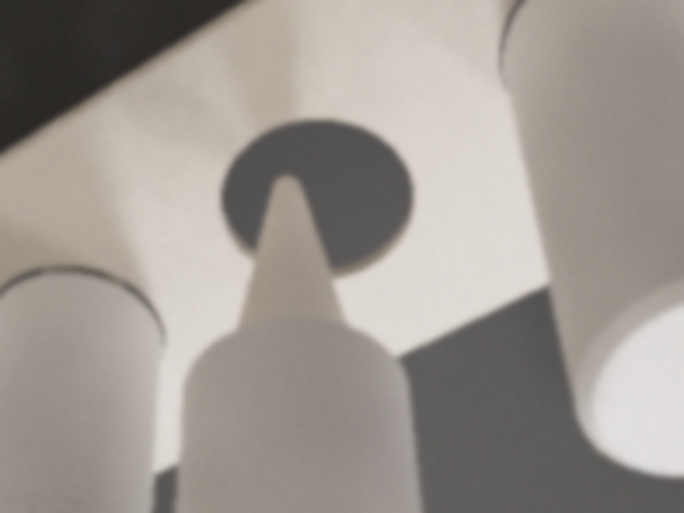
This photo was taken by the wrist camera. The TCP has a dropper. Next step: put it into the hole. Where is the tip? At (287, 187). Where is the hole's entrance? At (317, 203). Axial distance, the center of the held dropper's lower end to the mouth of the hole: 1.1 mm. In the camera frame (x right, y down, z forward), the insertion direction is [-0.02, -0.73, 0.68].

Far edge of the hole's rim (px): (319, 281)
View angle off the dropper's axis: 38°

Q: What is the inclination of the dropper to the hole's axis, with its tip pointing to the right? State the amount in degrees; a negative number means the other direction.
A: -1
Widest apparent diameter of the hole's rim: 195 px
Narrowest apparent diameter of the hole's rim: 162 px
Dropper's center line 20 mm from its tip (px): (293, 347)

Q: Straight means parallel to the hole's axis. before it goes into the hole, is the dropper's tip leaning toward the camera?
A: yes
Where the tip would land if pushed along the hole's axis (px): (287, 179)

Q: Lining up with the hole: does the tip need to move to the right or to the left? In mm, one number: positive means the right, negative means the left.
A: 3

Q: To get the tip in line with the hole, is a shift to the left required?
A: No

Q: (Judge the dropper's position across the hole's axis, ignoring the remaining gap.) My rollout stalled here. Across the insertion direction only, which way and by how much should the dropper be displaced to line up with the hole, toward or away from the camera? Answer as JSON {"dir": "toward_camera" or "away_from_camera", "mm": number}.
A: {"dir": "away_from_camera", "mm": 3}

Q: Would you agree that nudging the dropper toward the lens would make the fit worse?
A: Yes
